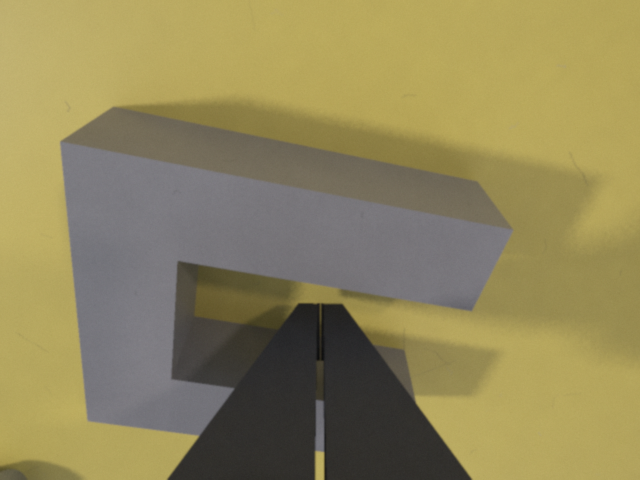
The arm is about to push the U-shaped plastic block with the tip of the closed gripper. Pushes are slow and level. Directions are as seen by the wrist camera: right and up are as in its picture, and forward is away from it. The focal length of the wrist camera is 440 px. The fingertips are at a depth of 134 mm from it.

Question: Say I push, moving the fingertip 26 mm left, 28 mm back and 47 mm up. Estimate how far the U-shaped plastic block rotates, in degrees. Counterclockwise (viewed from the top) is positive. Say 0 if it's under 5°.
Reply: 19
